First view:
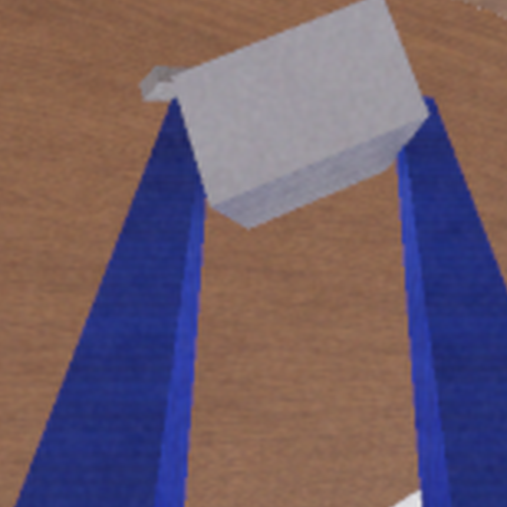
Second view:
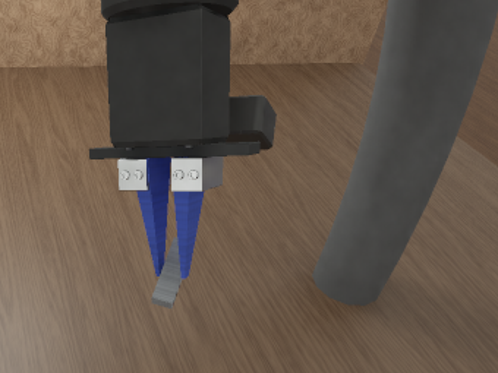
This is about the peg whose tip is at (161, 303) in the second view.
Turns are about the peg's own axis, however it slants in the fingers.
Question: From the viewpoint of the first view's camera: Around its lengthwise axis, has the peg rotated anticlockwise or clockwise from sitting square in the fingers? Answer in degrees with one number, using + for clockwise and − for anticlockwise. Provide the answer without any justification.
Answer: -21

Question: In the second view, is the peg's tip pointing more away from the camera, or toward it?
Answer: toward

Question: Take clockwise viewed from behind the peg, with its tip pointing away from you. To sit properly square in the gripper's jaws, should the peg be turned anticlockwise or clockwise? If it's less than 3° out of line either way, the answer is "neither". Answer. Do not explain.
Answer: clockwise
